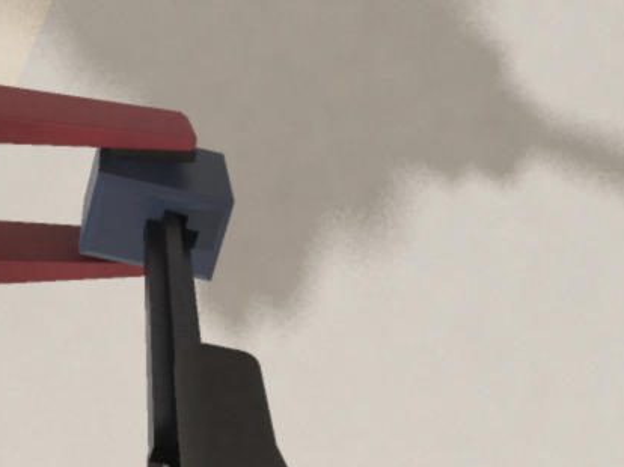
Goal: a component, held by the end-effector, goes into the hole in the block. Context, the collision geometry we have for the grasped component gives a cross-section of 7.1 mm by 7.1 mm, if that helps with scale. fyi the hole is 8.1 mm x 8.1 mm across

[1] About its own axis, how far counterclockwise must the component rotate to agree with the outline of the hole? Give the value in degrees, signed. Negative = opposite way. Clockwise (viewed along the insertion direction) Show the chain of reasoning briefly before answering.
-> Across its tip, its midline runs from [145, 224] to [186, 234]
Matched to the hole, that would run from [145, 225] to [186, 234]
So it's rolled about 1° clockwise
Answer: 1
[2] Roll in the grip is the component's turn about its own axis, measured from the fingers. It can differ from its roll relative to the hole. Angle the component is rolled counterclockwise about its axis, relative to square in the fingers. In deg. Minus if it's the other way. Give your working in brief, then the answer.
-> Across its tip, its midline runs from [145, 224] to [186, 234]
Square in the fingers, that would run from [145, 225] to [186, 234]
So it's rolled about 1° clockwise
Answer: -1
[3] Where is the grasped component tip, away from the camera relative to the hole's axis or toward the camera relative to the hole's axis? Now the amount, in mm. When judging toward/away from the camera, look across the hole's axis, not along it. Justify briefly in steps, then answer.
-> Tip at [165, 229], hole at [173, 235]
Gap along the axis ≈ 0.2 mm
Pushed straight in, it lands at [165, 229]
Its miss has a component of 6.2 px toward the camera
Scale that way ≈ 5.44 px/mm
Offset = 6.2 / 5.44 = 1.1 mm
Answer: Toward, 1.1 mm
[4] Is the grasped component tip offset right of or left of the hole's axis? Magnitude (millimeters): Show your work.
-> Tip at [165, 229], hole at [173, 235]
Gap along the axis ≈ 0.2 mm
Pushed straight in, it lands at [165, 229]
Its miss has a component of 6.9 px left
Scale that way ≈ 5.98 px/mm
Offset = 6.9 / 5.98 = 1.2 mm
Answer: Left, 1.2 mm
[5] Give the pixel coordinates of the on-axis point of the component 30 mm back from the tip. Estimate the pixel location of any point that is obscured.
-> [171, 317]
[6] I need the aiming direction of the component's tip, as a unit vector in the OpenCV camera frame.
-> [-0.02, -0.37, 0.93]
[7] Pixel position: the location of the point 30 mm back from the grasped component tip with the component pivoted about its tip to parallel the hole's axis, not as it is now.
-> [171, 317]
